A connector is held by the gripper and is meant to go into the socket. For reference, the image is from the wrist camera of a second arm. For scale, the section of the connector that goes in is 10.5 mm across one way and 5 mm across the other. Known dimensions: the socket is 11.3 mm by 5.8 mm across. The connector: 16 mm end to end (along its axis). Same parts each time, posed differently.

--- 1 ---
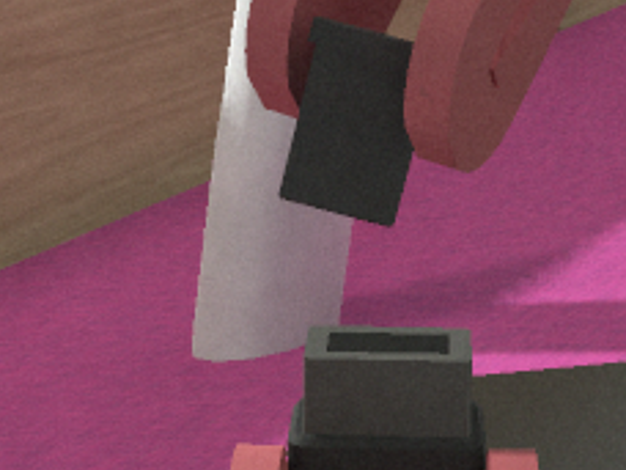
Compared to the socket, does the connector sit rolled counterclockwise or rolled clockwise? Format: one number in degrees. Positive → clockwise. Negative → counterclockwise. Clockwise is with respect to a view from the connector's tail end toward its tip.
-1
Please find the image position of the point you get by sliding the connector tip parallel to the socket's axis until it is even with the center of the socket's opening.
[335, 345]
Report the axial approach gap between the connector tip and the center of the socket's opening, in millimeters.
13 mm

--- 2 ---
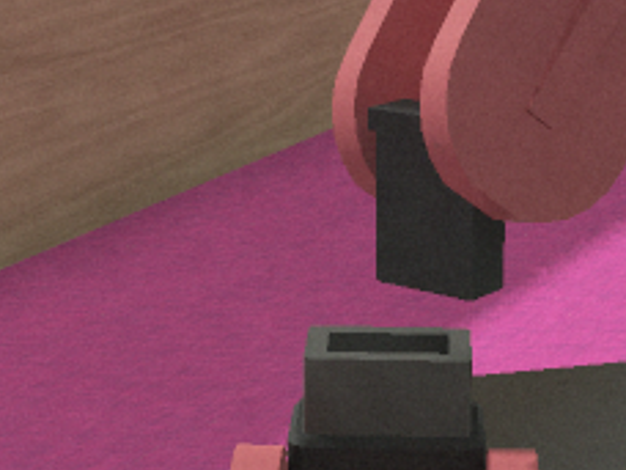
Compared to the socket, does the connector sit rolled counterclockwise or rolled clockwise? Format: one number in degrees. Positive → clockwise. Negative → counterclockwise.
36
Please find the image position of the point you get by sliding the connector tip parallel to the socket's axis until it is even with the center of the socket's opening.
[437, 350]
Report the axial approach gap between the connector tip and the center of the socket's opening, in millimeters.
6 mm

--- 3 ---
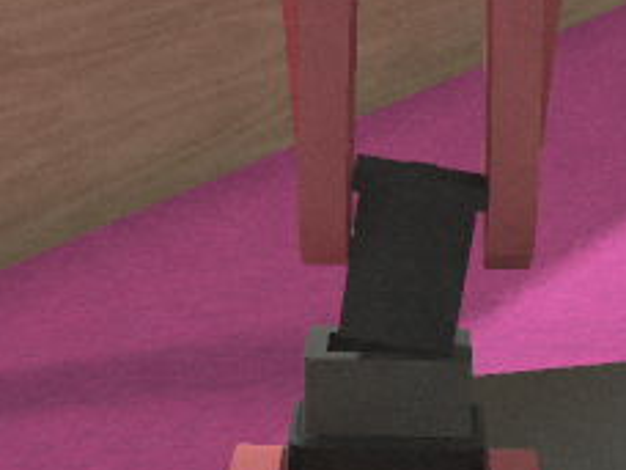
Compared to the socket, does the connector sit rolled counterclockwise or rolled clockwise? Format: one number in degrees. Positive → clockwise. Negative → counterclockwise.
2
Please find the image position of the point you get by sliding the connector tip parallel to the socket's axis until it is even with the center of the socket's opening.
[395, 348]
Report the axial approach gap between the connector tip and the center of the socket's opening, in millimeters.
1 mm

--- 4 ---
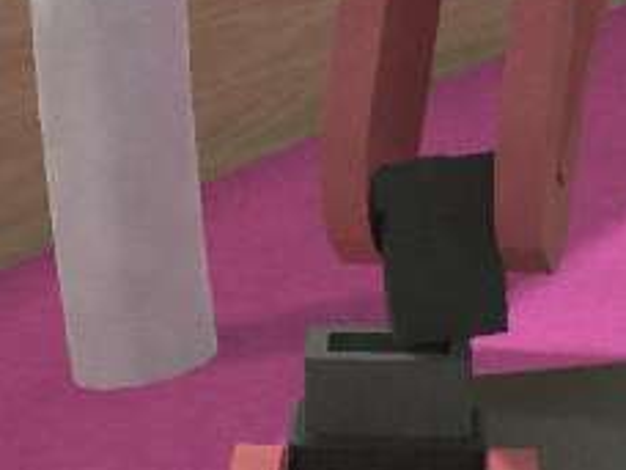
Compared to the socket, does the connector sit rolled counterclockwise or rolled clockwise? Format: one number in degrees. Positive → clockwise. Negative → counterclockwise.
-10
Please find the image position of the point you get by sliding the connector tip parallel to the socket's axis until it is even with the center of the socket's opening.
[447, 340]
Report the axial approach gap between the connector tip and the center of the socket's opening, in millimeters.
1 mm

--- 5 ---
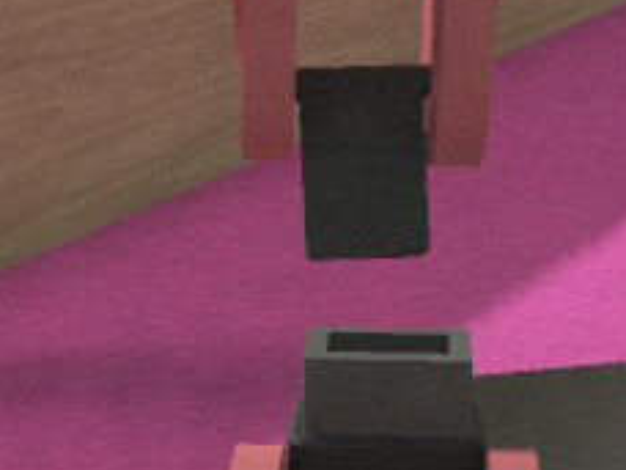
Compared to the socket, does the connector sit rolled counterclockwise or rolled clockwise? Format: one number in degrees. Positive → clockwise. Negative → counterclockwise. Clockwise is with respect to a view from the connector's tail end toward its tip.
-4
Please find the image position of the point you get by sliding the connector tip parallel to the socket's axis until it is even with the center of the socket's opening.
[366, 373]
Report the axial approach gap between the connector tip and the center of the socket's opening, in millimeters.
11 mm

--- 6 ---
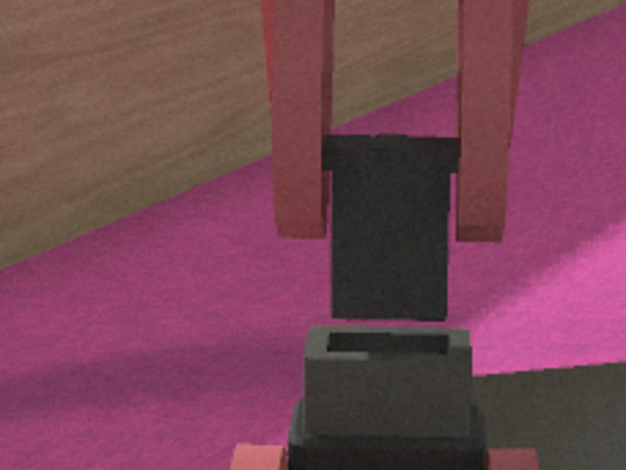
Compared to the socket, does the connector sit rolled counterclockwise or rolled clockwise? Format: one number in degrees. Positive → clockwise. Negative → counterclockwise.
0
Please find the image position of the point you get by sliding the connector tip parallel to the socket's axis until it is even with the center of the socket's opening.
[388, 342]
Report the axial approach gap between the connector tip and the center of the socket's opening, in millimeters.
3 mm

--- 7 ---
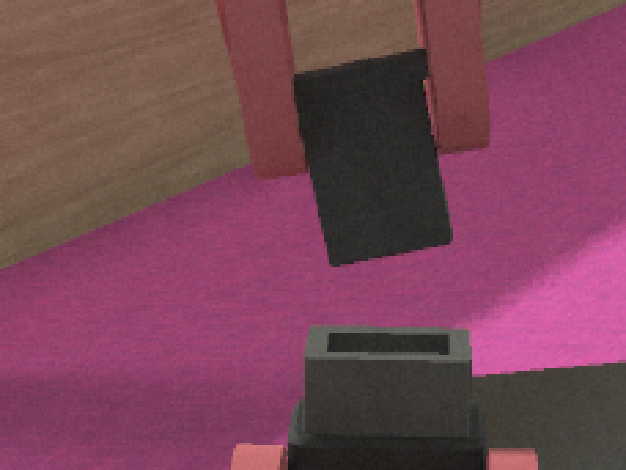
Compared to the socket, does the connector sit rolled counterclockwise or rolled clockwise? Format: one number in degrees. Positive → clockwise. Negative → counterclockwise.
1
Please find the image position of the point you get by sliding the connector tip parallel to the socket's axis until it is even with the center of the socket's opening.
[390, 379]
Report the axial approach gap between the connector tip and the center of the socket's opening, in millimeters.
12 mm

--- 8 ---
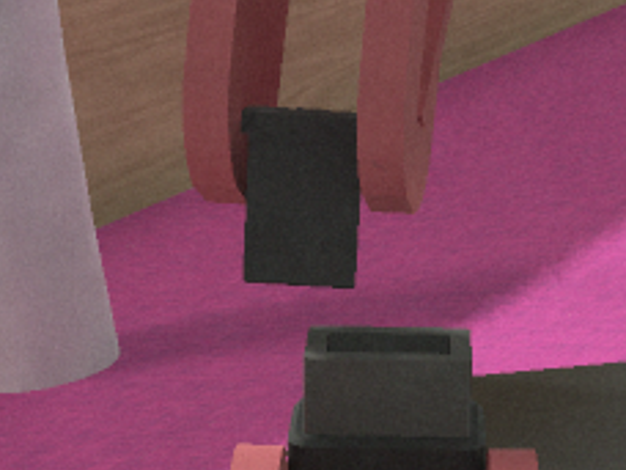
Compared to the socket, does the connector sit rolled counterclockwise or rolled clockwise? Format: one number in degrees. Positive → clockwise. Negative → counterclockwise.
-2
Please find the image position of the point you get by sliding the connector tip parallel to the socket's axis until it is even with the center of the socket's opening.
[299, 322]
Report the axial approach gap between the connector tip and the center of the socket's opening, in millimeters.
4 mm
